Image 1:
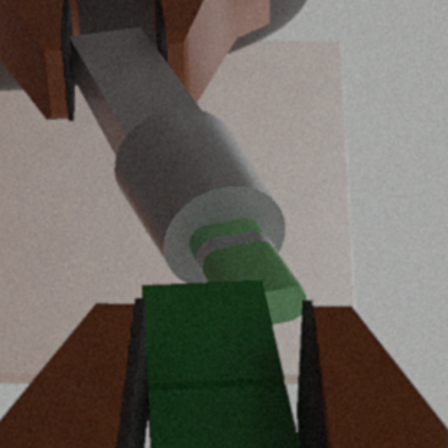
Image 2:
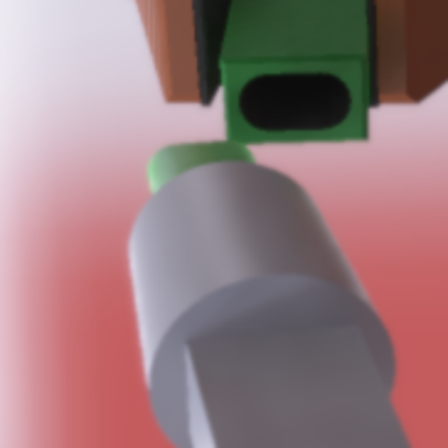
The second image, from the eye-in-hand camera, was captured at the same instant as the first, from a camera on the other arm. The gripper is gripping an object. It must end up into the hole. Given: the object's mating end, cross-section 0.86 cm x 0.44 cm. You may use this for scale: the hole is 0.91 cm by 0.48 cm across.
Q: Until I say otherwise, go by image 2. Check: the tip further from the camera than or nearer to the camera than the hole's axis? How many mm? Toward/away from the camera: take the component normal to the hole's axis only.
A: 4.7 mm further
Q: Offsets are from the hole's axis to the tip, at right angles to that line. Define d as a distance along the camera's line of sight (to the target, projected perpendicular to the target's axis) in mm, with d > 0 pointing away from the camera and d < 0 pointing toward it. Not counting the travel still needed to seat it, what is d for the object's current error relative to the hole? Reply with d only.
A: 4.7
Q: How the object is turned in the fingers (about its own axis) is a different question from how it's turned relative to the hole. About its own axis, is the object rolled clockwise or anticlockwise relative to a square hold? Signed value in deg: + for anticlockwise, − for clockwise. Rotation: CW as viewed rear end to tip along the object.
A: 0
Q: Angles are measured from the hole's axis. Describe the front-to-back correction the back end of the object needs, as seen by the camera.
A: Leaning away from the camera
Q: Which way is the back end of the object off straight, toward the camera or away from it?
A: Toward the camera, by 2°.
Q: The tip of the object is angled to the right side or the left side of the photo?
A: It is angled to the left side.
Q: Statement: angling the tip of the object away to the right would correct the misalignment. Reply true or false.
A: true
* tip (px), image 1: (269, 308)
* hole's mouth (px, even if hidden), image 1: (201, 312)
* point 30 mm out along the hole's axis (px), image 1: (182, 174)
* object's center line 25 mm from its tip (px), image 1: (201, 201)
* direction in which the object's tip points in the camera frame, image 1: [0.28, 0.52, -0.81]
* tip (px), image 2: (201, 166)
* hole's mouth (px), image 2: (295, 102)
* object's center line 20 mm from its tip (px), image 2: (237, 273)
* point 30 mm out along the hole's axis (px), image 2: (277, 260)
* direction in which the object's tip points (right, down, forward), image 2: [-0.18, -0.53, 0.83]
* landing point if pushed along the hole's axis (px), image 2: (206, 142)
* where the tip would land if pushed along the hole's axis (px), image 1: (276, 336)
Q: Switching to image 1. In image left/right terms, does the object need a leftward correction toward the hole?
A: Yes
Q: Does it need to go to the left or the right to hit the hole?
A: left
